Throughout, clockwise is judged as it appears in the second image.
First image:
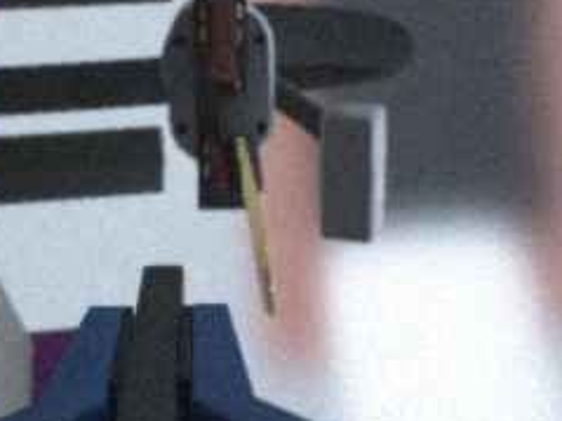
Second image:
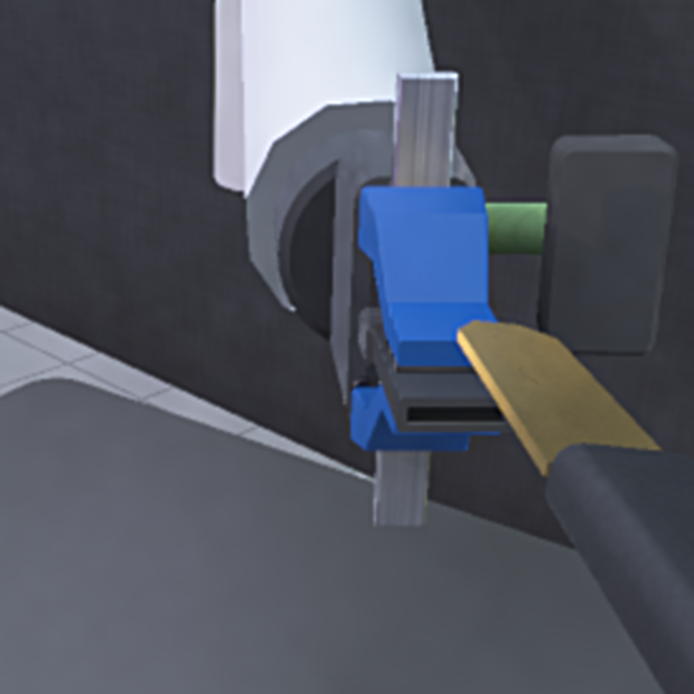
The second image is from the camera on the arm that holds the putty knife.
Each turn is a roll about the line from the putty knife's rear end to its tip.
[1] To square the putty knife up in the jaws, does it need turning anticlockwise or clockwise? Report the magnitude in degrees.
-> 6° anticlockwise
